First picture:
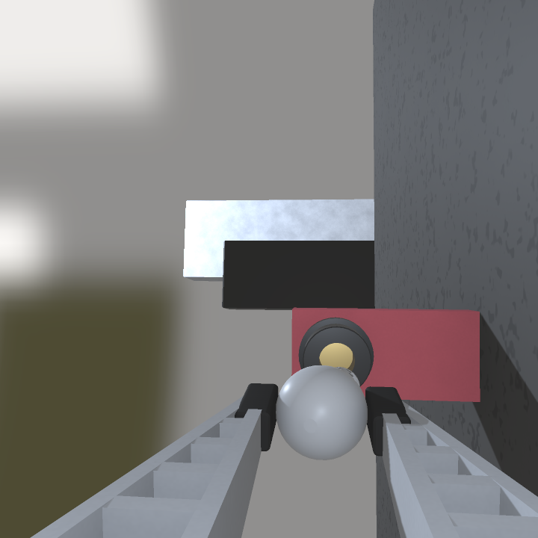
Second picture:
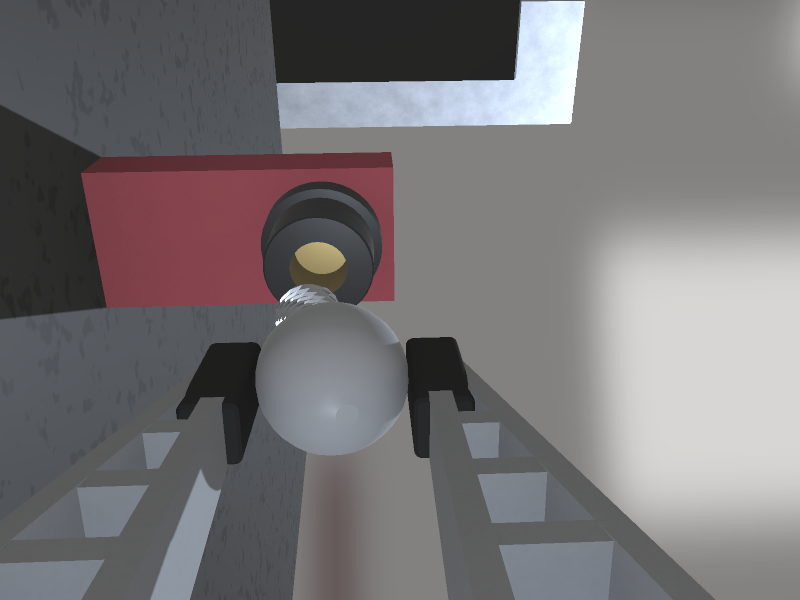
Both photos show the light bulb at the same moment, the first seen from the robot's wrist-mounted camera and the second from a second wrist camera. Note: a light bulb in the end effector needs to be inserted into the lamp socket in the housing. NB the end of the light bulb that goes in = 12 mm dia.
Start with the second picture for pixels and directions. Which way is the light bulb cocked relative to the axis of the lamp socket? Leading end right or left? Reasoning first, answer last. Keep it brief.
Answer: Leading end at (307, 313)
30 mm back along its center line: (337, 390)
If it were straight, that would be at (292, 405)
The difference has a component of 42.5 px right
At about 7.03 px/mm, that's 42.5 / 7.03 = 6.0 mm
Its back end leans asin(6.0 / 30) = 12° that way, so its leading end points left
So: Left

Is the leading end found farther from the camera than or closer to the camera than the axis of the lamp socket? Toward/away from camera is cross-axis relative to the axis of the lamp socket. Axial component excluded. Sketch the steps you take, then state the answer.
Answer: Leading end at (307, 313), lamp socket at (318, 269)
Gap along the axis ≈ 28.5 mm
Pushed straight in, it lands at (316, 254)
Its miss has a component of 13.7 px closer to the camera
Scale that way ≈ 4.3 px/mm
Offset = 13.7 / 4.3 = 3.2 mm
So: Closer

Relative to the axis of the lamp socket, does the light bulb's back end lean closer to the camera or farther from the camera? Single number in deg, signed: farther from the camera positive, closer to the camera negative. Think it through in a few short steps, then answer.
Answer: Leading end at (307, 313)
30 mm back along its center line: (337, 390)
If it were straight, that would be at (292, 405)
The difference has a component of 17.8 px closer to the camera
At about 5.96 px/mm, that's 17.8 / 5.96 = 3.0 mm
Its back end leans asin(3.0 / 30) = 6° that way, so its leading end points farther from the camera
So: -6

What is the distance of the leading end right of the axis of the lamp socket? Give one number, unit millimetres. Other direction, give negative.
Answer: -0.9
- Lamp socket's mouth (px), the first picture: (336, 360)
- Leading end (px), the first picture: (340, 386)
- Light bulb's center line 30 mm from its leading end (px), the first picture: (317, 416)
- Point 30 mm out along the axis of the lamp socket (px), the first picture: (339, 375)
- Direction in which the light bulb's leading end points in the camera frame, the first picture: [0.31, -0.03, 0.95]
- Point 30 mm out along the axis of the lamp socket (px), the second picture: (309, 333)
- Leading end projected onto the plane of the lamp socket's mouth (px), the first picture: (337, 370)
